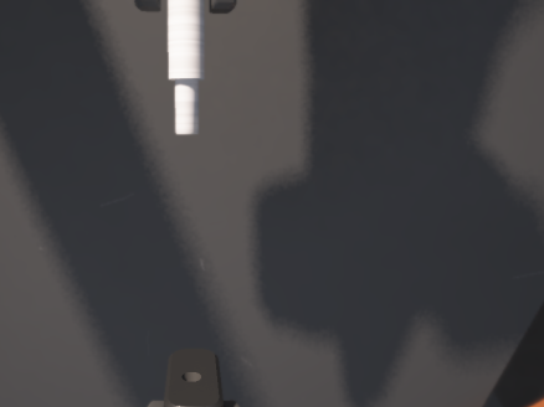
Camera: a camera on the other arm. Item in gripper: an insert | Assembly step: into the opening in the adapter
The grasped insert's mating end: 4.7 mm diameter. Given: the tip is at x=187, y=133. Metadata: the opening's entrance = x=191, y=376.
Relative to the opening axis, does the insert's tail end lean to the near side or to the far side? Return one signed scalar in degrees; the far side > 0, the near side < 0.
-3
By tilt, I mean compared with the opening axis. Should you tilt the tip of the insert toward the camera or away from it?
toward
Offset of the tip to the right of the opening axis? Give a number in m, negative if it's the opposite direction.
-0.0008
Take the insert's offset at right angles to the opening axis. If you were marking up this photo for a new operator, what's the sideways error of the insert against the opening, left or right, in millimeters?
Left, 0.8 mm
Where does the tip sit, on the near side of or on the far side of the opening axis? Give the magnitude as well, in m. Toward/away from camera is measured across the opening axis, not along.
Near side, 0.0022 m
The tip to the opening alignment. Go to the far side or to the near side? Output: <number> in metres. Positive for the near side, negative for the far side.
-0.0022
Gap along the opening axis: 0.0585 m
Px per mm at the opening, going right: 3.9
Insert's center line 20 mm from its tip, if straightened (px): x=186, y=24
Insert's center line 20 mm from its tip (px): x=186, y=23
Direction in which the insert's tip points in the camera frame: [0.00, 0.93, 0.37]
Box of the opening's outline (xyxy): [181, 372, 201, 381]
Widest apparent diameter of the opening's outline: 20 px
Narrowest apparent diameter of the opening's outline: 10 px
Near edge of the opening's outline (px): x=191, y=381
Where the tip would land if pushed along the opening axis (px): x=188, y=381
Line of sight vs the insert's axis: 88°
